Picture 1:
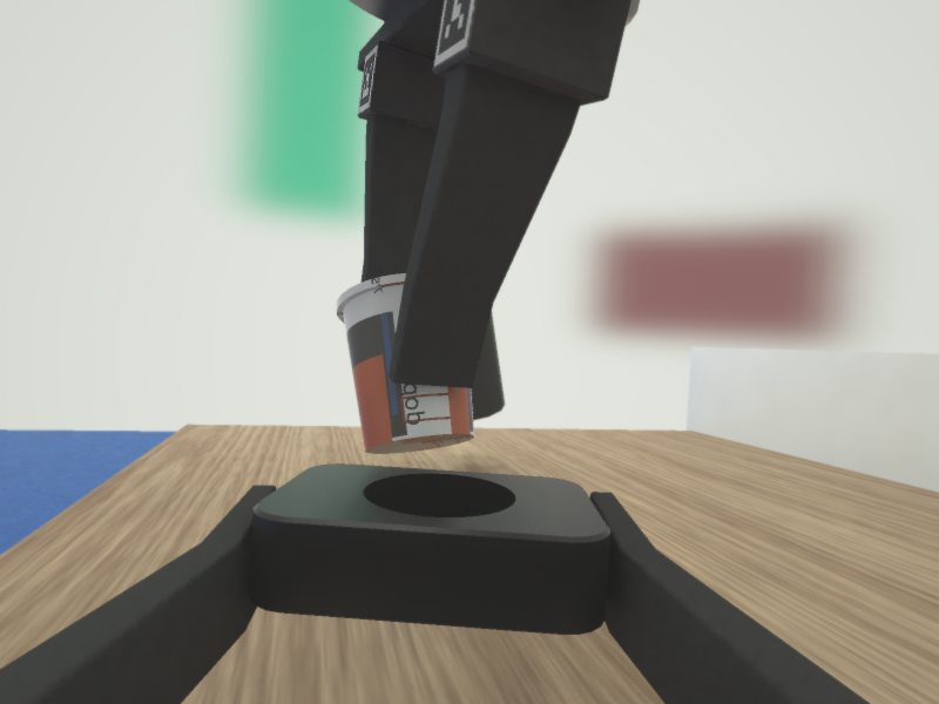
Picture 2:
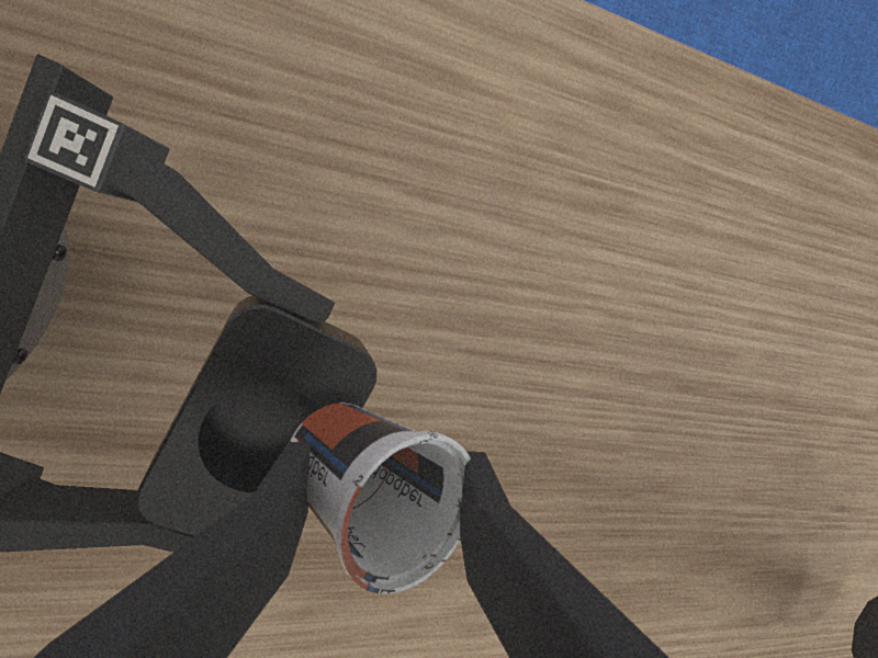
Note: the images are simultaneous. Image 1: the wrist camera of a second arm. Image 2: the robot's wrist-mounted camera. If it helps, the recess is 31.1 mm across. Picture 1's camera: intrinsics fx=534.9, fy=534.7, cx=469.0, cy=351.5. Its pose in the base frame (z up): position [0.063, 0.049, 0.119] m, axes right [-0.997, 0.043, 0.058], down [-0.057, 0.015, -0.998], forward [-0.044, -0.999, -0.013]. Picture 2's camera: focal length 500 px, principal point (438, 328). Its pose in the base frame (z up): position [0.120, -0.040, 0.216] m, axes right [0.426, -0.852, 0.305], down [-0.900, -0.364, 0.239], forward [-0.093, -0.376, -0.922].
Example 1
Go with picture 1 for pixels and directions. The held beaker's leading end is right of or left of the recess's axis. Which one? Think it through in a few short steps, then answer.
Leading end at (420, 444), recess at (440, 492)
Gap along the axis ≈ 6.4 mm
Pushed straight in, it lands at (419, 471)
Its miss has a component of 22.2 px left
Scale that way ≈ 4.55 px/mm
Offset = 22.2 / 4.55 = 4.9 mm
Final answer: left
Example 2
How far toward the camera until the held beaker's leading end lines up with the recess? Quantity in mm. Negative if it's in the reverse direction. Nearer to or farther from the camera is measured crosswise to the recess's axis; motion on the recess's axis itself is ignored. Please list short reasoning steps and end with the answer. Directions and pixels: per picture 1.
Picture 1: leading end at (420, 444), recess at (440, 492)
Picture 2: leading end at (333, 451), recess at (263, 439)
Let g be the gap along the axis, d the offset away from picture 1's camera, and s the offset to the right in picture 1
s ≈ -4.9 mm
In picture 1 it looks 10.7 mm out along the axis: 0.96 g + 0.27 d + 0.01 s = 10.7
In picture 2 it looks 17.5 mm across the axis (right is positive): 0.95 d - 0.31 s = 17.5
Solving: g = 6.5 mm, d = 16.8 mm
Final answer: 16.8
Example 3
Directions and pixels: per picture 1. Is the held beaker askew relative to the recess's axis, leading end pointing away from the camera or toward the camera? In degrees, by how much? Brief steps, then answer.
If it were straight, the held beaker would be seen about 79° from end-on
It's seen about 97° from end-on
Its rear end leans 97 - 79 = 18° away from the camera, so its leading end points toward the camera
Final answer: toward, 18°
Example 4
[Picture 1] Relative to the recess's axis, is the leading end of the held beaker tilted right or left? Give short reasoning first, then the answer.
Leading end at (420, 444)
10 mm back along its center line: (415, 403)
If it were straight, that would be at (422, 402)
The difference has a component of 7.4 px left
At about 4.21 px/mm, that's 7.4 / 4.21 = 1.8 mm
Its rear end leans asin(1.8 / 10) = 10° that way, so its leading end points right
Final answer: right
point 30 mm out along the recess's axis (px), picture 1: (448, 346)
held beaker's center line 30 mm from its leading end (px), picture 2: (398, 500)
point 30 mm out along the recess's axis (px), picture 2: (259, 503)
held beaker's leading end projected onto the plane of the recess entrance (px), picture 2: (331, 440)
